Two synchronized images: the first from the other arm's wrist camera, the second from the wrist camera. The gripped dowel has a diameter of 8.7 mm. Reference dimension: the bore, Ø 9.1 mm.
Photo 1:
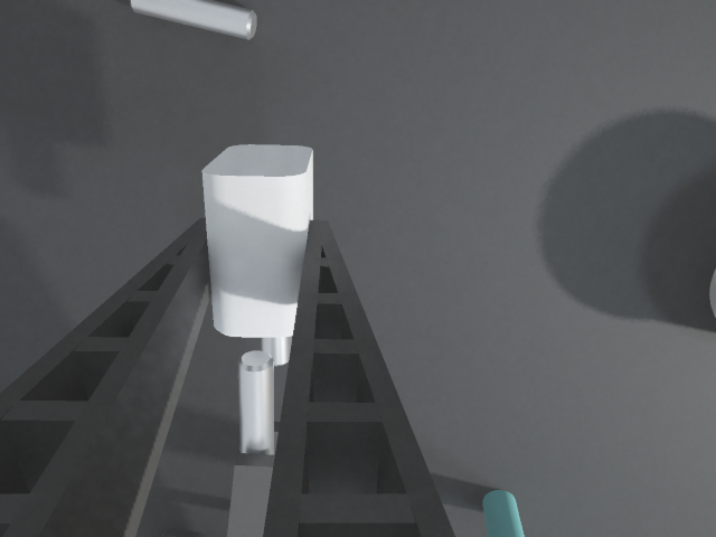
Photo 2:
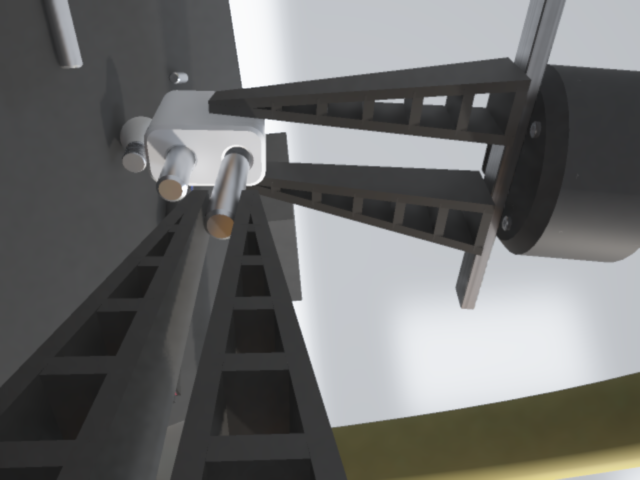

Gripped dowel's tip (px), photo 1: [255, 358]
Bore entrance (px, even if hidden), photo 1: [265, 321]
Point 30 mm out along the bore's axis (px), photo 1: [269, 426]
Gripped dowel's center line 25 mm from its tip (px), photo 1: [256, 439]
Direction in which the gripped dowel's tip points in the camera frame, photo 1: [0.06, -0.91, -0.41]
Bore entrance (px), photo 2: [237, 160]
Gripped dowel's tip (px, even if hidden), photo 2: [235, 165]
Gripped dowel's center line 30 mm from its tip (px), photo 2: [224, 211]
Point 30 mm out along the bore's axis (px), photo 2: [233, 204]
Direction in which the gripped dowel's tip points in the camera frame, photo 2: [-0.05, -0.52, 0.85]
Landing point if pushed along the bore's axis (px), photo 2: [236, 152]
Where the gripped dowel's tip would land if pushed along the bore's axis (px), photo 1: [254, 320]
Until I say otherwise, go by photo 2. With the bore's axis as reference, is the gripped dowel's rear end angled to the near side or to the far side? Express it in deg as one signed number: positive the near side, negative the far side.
2
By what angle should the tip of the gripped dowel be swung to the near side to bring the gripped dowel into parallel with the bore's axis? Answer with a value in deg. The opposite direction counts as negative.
2
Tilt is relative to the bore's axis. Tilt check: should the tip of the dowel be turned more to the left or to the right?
left
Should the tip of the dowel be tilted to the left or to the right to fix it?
The tip should be tilted to the left.
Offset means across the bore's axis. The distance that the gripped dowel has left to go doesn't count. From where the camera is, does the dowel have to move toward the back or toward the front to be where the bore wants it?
back
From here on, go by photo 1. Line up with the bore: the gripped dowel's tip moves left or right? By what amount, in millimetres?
Right, 2.8 mm
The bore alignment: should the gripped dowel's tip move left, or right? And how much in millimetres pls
Right, 2.8 mm
